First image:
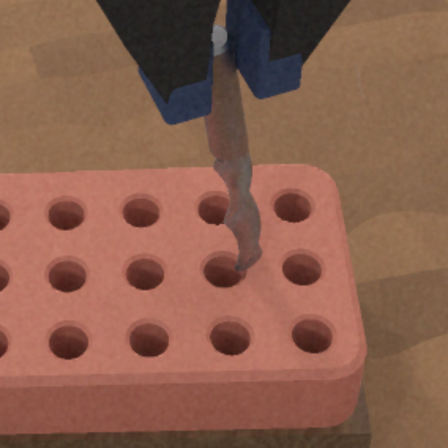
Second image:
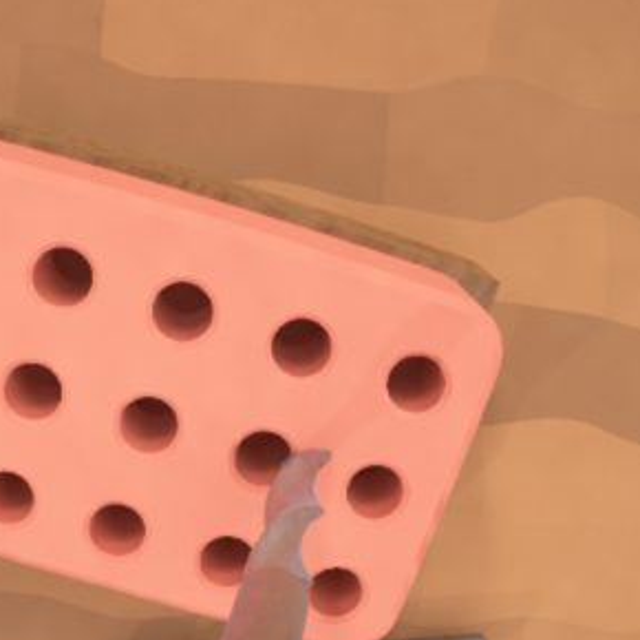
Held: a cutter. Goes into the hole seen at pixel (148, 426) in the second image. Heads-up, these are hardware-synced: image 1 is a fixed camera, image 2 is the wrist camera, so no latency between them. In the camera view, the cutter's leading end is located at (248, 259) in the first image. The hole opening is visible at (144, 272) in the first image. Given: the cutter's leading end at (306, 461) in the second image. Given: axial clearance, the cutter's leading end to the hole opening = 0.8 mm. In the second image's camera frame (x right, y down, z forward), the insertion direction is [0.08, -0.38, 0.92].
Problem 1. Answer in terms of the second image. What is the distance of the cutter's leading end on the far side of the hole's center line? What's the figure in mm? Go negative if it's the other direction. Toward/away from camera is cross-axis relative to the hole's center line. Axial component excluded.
+5.5
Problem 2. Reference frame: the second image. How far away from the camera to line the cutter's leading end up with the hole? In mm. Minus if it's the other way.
-5.5
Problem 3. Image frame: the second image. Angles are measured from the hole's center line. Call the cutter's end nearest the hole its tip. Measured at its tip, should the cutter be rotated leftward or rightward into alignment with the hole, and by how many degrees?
Leftward, 8.7°
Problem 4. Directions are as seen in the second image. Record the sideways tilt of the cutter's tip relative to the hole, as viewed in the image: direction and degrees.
Right, 8.7°
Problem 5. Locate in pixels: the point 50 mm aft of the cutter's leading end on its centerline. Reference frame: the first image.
(227, 135)
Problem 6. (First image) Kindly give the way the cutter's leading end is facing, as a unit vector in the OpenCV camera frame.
[0.23, 0.64, 0.73]
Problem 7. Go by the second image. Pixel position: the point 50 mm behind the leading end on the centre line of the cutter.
(269, 614)
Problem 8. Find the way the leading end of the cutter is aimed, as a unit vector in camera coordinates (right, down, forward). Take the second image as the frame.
[0.23, -0.37, 0.90]
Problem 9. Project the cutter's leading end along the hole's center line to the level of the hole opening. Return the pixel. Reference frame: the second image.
(306, 459)
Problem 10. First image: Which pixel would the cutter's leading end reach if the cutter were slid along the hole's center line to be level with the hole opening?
(248, 261)
